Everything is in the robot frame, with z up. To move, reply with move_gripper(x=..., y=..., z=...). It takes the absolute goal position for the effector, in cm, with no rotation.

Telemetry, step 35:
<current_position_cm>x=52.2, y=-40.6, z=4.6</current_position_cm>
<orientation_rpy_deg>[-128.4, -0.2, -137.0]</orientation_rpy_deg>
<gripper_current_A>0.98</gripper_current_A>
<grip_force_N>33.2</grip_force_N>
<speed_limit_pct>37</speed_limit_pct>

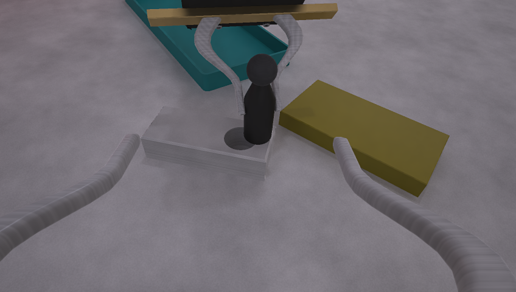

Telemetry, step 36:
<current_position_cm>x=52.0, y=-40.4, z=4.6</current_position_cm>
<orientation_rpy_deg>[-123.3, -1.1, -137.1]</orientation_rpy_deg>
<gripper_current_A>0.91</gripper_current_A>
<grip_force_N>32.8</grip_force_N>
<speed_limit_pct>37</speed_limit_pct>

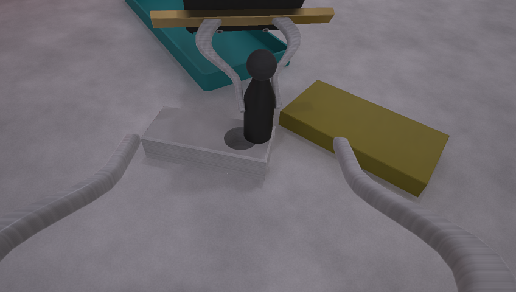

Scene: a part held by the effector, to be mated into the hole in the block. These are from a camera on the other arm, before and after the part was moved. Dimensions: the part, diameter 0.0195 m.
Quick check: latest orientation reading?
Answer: [-123.3, -1.1, -137.1]

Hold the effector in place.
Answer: move_gripper(x=52.0, y=-40.4, z=4.6)

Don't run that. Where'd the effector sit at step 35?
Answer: x=52.2, y=-40.6, z=4.6

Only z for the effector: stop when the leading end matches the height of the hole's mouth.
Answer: move_gripper(x=52.0, y=-40.4, z=4.5)
